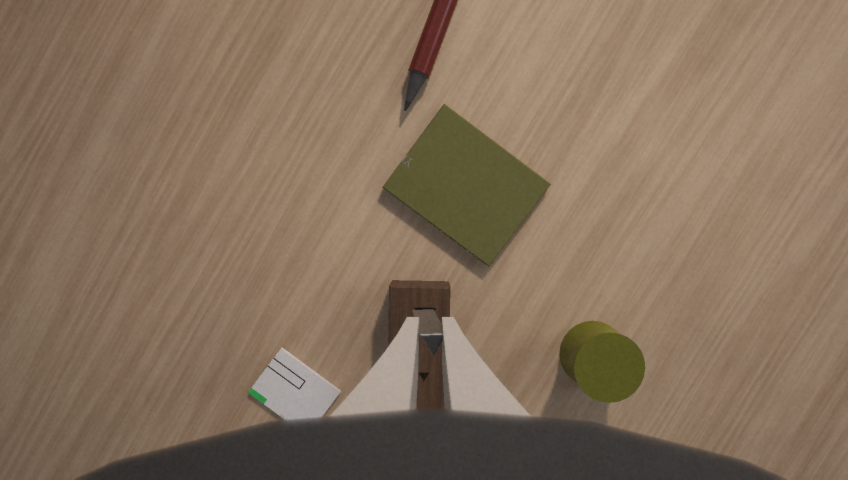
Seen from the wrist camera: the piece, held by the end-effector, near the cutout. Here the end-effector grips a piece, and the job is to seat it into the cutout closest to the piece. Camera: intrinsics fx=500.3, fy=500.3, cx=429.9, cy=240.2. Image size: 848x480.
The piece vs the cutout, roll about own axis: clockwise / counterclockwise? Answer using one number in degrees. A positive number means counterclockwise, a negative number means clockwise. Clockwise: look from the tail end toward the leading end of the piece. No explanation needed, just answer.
+1

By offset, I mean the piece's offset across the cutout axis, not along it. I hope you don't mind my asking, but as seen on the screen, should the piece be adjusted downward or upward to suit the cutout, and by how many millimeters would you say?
Downward, 4.8 mm

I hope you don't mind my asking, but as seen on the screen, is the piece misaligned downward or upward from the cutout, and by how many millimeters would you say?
Upward, 4.8 mm

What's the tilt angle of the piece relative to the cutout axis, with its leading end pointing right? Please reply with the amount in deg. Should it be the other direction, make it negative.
-5

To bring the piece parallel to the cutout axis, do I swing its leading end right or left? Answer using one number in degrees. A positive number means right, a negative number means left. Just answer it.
+5

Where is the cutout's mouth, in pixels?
[425, 314]

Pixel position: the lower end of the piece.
[422, 315]

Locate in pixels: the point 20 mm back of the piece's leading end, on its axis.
[427, 328]

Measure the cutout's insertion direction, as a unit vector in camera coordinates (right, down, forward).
[0.00, -0.04, 1.00]

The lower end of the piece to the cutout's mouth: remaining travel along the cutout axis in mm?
Hard to tell from nearly end-on: about 17 to 38 mm. A side view would help.

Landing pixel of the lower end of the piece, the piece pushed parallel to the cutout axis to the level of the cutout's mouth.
[423, 302]
